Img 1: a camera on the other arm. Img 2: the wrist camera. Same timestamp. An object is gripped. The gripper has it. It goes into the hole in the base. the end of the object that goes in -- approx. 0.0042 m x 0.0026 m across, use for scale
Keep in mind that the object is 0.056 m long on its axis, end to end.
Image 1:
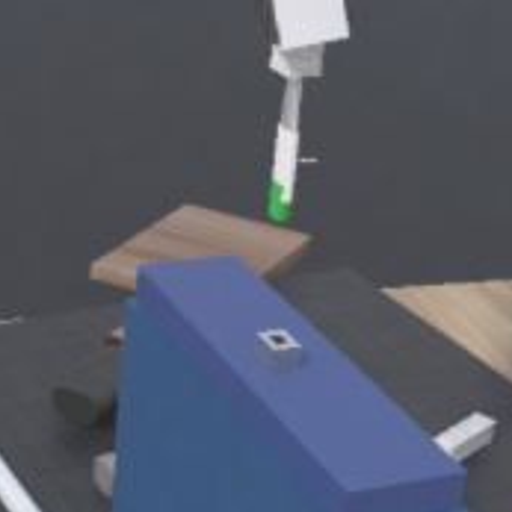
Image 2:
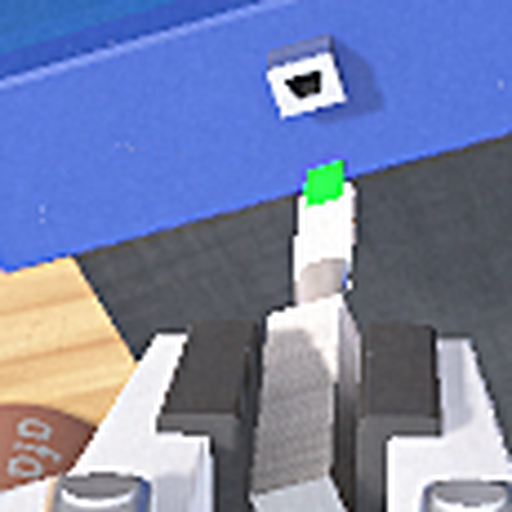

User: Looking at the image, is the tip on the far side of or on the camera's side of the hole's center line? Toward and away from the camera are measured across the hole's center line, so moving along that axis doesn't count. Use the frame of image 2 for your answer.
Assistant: camera's side
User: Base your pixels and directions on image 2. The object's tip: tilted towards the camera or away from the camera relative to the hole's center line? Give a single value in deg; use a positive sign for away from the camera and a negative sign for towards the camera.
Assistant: 1
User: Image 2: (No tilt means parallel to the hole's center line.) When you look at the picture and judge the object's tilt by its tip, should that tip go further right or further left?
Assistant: The tip should go further left.
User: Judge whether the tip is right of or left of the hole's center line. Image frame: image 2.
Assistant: right
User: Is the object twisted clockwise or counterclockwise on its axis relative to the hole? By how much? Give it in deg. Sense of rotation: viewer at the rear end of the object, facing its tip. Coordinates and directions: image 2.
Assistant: Hard to tell from this view: somewhere between 21° clockwise and 11° counterclockwise. A closer look or another angle would help.
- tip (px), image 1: [279, 217]
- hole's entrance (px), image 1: [278, 339]
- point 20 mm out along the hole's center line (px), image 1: [289, 249]
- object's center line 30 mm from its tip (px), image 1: [295, 73]
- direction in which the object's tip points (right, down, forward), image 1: [-0.08, 0.82, 0.56]
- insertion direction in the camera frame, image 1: [-0.09, 0.84, 0.53]
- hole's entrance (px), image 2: [306, 85]
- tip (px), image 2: [329, 175]
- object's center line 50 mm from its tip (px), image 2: [308, 469]
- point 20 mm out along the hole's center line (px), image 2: [303, 168]
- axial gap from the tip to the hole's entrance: 25.8 mm
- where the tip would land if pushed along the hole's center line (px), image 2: [329, 68]
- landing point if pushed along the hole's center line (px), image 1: [265, 333]
